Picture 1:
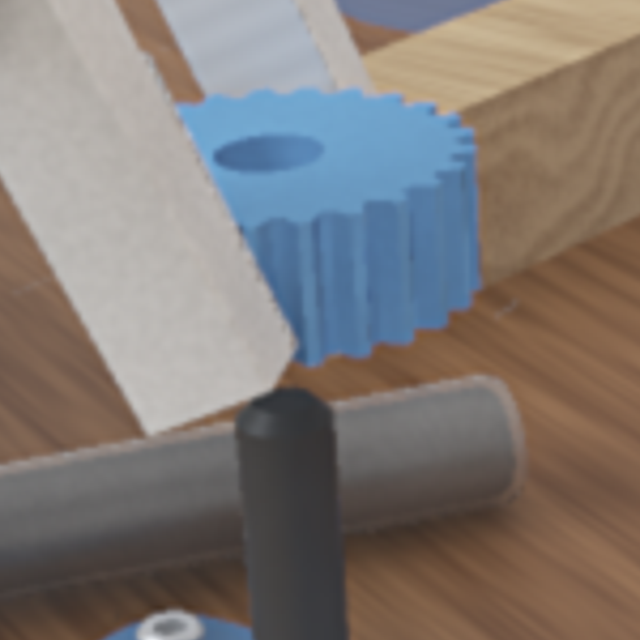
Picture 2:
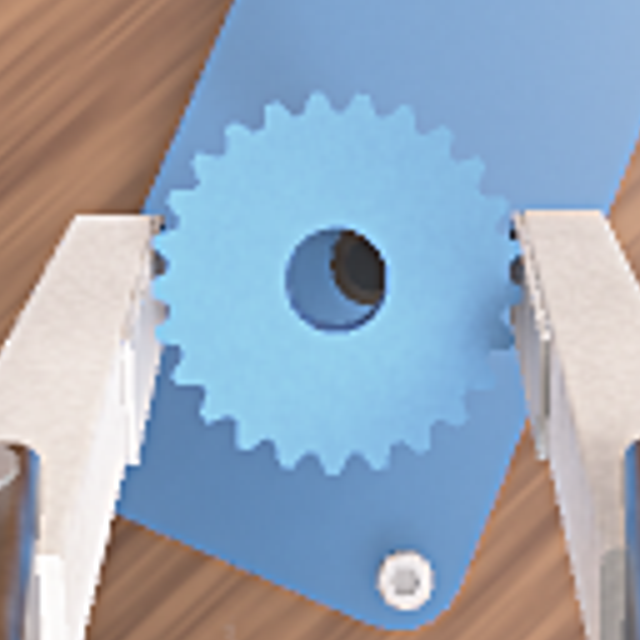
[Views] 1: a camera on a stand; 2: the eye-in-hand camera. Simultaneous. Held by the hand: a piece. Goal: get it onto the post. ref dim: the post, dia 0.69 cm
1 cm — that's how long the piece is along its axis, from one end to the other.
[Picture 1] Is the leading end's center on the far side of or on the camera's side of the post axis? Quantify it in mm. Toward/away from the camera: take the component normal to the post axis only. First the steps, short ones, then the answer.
Leading end at (278, 289), post at (283, 399)
Gap along the axis ≈ 6.9 mm
Pushed straight on, it lands at (285, 382)
Its miss has a component of 17.5 px away from the camera
Scale that way ≈ 6.03 px/mm
Offset = 17.5 / 6.03 = 2.9 mm
So: far side, 2.9 mm
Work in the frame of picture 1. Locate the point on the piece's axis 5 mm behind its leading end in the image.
(273, 220)
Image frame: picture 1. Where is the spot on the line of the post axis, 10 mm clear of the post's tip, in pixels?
(272, 263)
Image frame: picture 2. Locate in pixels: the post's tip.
(372, 264)
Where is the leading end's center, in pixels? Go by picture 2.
(337, 275)
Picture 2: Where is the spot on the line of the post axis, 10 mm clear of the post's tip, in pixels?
(375, 268)
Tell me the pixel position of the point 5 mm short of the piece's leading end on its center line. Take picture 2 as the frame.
(337, 277)
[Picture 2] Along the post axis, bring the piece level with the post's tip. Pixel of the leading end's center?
(337, 271)
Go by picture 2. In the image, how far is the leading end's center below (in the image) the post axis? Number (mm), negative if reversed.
+0.6
